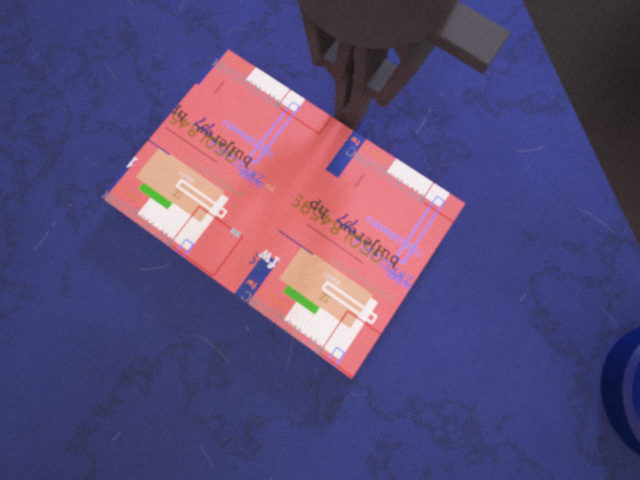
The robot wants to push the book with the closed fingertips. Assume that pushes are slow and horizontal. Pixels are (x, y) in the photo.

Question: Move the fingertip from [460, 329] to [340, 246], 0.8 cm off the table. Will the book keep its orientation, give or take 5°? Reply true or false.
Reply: true
